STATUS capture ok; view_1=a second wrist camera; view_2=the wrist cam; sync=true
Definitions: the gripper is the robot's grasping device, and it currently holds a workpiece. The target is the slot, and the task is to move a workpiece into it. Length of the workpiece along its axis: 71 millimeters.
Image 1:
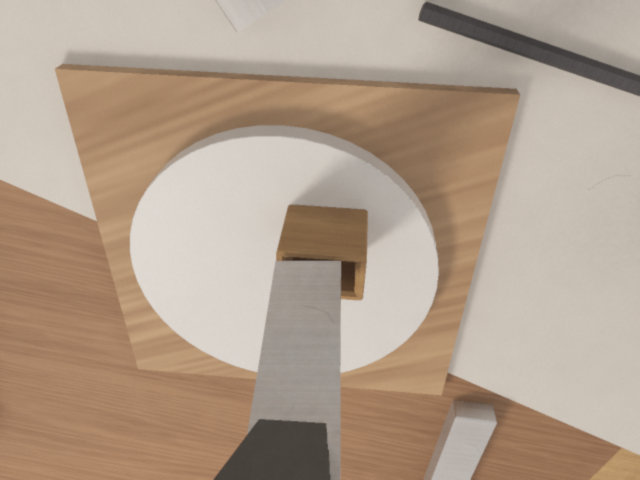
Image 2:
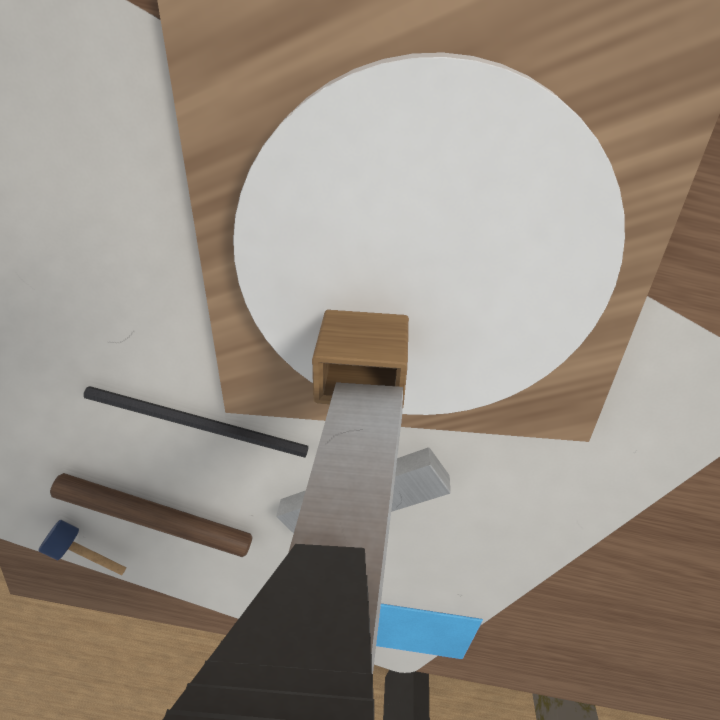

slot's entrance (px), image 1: (320, 277)
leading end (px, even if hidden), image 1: (308, 273)
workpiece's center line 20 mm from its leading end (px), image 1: (304, 327)
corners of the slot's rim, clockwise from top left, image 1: (285, 259), (356, 264), (354, 294), (286, 289)
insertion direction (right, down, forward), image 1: [0.09, -0.59, 0.80]
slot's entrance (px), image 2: (358, 384)
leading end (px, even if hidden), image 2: (369, 397)
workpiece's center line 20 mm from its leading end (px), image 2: (359, 451)
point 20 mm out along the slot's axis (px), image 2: (351, 438)
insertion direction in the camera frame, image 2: [0.09, -0.59, 0.80]
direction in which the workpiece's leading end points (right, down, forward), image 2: [0.14, -0.58, 0.80]
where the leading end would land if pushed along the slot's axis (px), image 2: (370, 392)
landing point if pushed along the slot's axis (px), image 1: (309, 269)
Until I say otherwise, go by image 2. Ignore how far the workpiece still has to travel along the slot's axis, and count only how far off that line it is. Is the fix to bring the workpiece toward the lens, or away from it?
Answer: Toward the lens, 2.4 mm.
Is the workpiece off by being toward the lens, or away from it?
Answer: Away from the lens, 2.4 mm.
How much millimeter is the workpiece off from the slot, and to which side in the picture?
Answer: 3.3 mm to the right
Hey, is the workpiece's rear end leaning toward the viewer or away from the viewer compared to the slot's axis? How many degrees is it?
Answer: 0°
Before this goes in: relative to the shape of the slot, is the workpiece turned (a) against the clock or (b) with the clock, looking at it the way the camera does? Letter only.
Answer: a
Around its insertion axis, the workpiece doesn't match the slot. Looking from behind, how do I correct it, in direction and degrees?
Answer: Clockwise by 3°
